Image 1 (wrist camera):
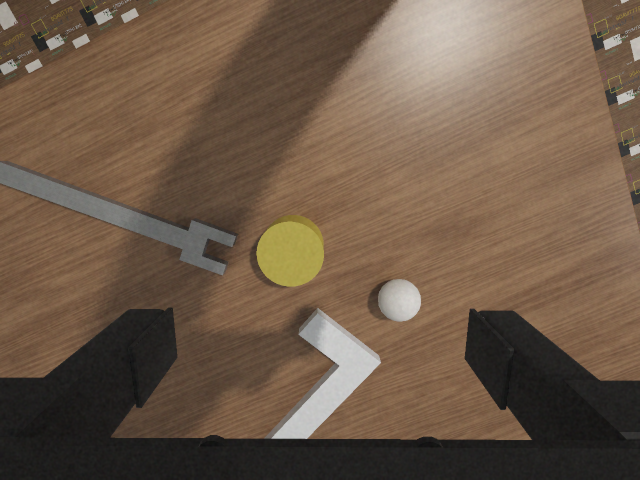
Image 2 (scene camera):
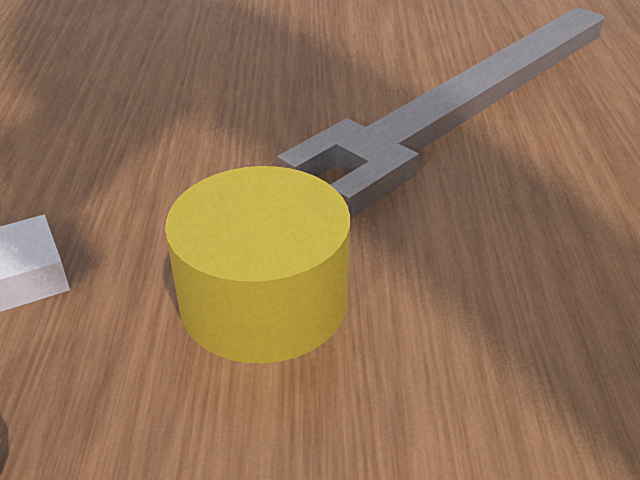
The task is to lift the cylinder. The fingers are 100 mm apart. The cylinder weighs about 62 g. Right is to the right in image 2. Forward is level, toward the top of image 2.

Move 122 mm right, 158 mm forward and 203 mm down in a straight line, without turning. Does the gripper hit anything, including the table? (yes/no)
yes
